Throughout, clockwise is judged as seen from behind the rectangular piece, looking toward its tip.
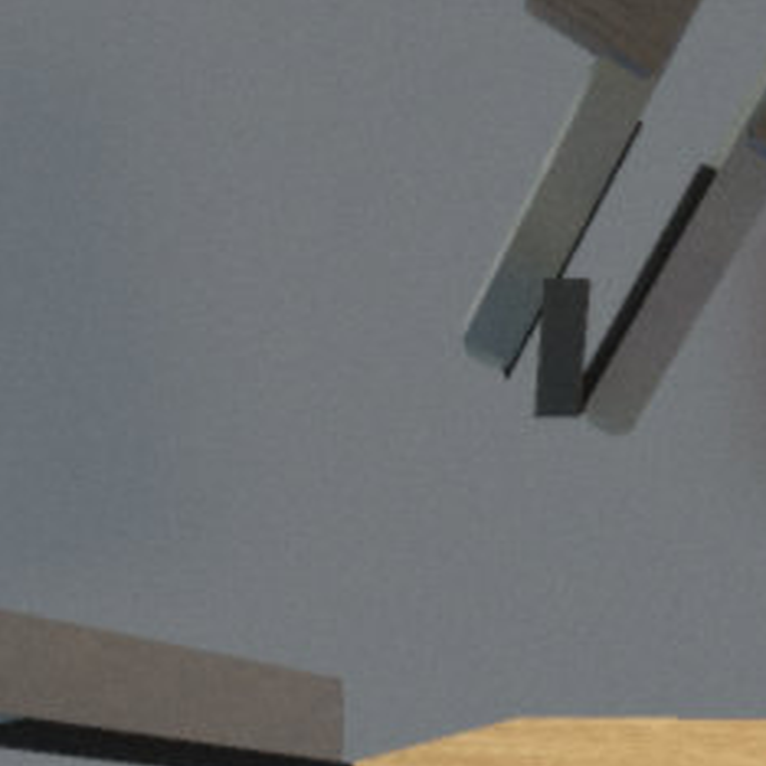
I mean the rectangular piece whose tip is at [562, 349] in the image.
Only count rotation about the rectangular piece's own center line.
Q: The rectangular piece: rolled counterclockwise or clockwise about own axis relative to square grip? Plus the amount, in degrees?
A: 25.5 degrees clockwise

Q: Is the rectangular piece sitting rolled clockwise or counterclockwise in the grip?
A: clockwise

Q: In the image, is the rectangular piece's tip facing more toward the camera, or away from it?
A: toward
